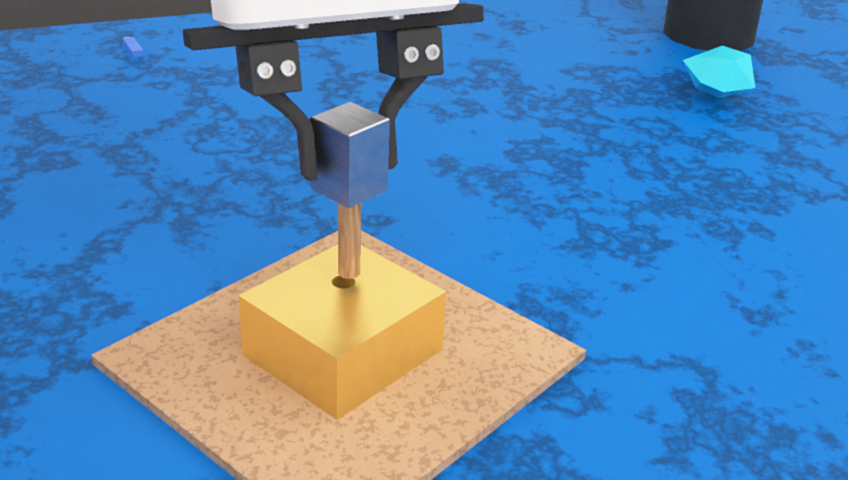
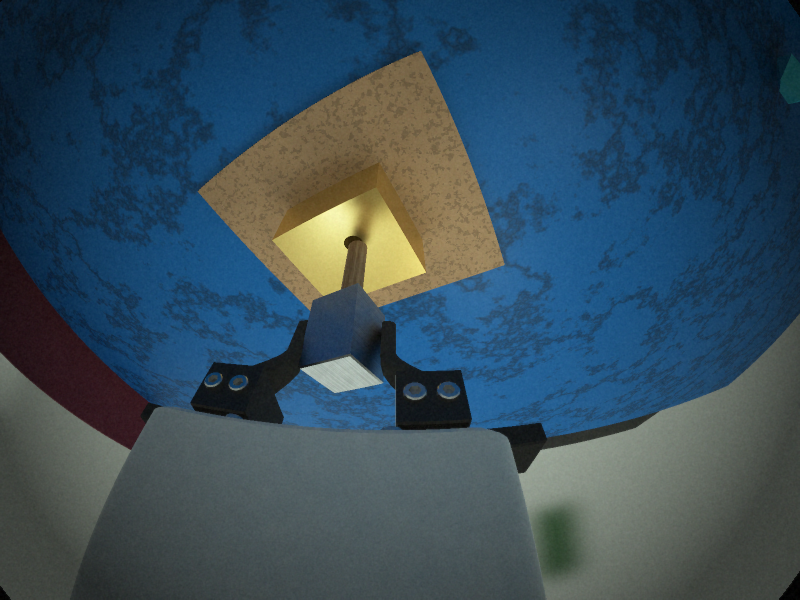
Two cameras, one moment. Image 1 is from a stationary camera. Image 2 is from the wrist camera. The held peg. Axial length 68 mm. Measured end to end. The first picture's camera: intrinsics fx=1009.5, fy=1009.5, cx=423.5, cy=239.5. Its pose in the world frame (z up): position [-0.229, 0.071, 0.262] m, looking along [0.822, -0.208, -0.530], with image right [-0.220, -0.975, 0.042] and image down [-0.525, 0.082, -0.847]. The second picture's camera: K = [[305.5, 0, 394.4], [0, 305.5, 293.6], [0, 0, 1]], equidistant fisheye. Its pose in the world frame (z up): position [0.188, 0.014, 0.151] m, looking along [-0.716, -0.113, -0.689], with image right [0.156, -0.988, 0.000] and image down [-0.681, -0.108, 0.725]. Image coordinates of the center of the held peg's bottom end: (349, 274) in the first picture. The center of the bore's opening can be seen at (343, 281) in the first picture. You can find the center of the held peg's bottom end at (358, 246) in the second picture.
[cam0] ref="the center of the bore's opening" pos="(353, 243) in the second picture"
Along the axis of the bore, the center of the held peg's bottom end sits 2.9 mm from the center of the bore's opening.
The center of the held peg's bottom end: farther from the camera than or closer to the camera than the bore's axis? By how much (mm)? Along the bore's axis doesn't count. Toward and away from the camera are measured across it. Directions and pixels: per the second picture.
closer, 0.8 mm
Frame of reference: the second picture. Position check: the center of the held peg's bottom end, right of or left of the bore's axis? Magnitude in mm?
right, 2.4 mm
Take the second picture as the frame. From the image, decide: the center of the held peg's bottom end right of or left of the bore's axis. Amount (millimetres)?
right, 2.4 mm
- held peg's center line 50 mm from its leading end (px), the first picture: (349, 162)
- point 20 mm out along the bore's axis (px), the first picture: (343, 239)
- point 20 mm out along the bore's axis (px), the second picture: (348, 271)
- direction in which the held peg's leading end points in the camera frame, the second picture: [0.00, -0.72, 0.69]
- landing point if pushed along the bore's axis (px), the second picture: (358, 243)
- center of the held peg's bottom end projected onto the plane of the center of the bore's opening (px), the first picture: (349, 280)
